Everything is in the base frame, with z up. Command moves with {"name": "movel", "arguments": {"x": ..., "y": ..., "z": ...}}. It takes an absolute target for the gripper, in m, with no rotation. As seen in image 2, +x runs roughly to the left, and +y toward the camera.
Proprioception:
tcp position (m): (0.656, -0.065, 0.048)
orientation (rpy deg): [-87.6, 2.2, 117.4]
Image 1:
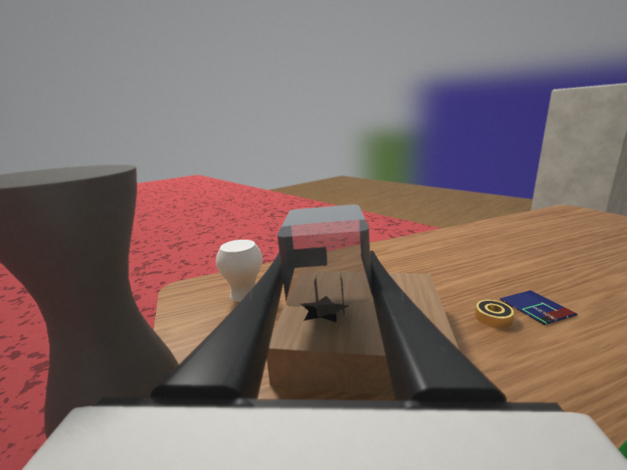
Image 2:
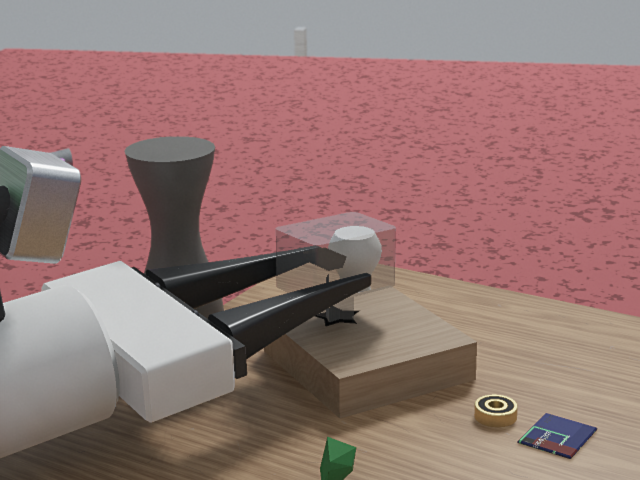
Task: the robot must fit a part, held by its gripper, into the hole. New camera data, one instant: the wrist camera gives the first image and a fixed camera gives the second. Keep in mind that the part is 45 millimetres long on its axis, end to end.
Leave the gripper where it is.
{"name": "movel", "arguments": {"x": 0.656, "y": -0.065, "z": 0.048}}
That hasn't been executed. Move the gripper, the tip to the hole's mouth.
{"name": "movel", "arguments": {"x": 0.655, "y": -0.070, "z": 0.045}}
